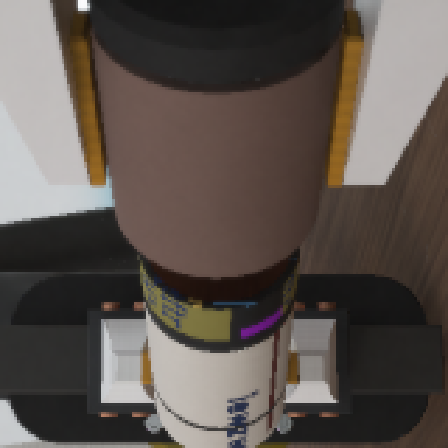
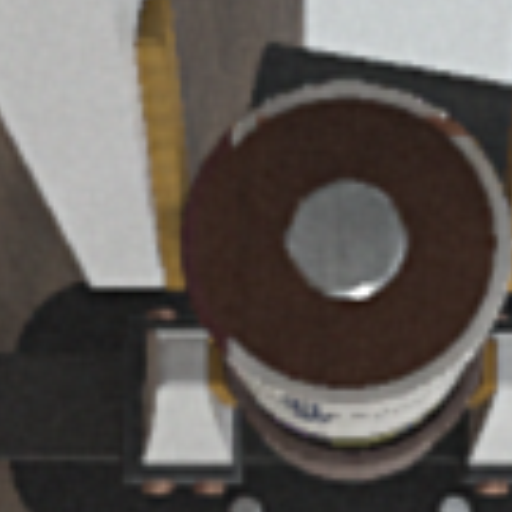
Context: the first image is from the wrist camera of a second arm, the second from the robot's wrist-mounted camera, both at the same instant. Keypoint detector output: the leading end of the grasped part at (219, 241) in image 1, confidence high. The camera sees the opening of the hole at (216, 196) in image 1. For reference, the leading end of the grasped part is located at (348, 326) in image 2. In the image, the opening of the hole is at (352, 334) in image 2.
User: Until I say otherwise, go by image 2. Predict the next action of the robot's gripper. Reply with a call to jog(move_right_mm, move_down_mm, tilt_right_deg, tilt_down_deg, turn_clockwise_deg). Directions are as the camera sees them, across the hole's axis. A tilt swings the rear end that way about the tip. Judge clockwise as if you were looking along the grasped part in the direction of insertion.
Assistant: jog(0.5, -0.5, 0, 0, 0)
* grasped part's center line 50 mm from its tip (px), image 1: (219, 396)
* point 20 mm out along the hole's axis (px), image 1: (216, 274)
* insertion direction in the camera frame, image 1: [0.00, -0.66, -0.75]
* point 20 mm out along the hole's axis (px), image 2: (353, 309)
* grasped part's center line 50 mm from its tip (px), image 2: (346, 240)
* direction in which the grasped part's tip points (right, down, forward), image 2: [-0.01, 0.16, 0.99]
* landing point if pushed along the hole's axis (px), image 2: (348, 338)
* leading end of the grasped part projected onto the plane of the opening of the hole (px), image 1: (219, 198)
